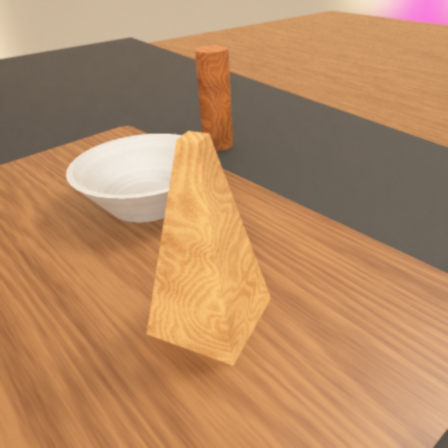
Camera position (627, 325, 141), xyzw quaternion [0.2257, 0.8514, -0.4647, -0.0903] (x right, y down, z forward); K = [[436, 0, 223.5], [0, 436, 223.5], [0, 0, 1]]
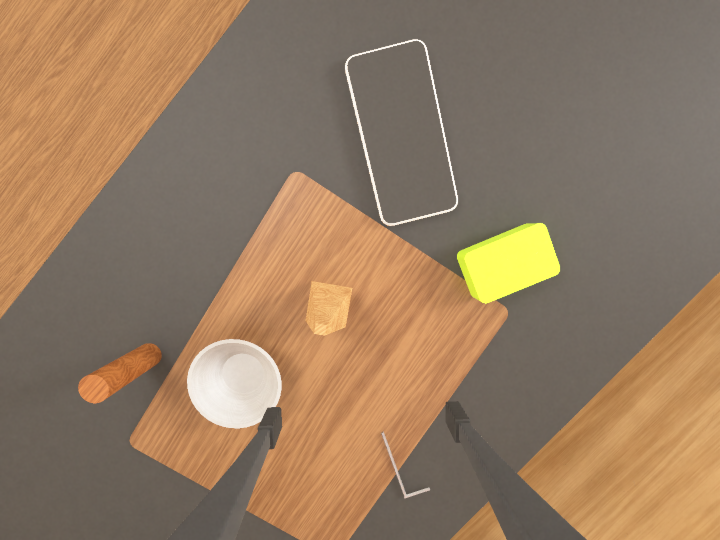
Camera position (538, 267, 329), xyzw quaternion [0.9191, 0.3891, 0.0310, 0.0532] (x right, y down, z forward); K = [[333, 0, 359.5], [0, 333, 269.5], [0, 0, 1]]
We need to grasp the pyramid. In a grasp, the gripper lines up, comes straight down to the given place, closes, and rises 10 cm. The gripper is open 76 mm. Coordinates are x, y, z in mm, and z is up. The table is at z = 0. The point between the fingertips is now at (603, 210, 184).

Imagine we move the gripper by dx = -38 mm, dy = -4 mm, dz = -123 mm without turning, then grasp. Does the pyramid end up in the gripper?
No.

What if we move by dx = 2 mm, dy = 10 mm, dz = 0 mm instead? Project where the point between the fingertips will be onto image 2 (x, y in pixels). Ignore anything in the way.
(382, 402)

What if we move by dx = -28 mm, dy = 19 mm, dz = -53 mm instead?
(351, 315)
